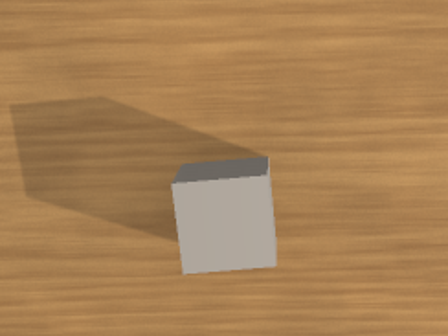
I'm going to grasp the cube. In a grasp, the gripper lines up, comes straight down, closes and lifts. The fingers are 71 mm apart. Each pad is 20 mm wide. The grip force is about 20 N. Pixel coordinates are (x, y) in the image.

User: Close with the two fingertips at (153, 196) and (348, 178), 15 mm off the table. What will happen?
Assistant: It's held firmly, and lifts cleanly.
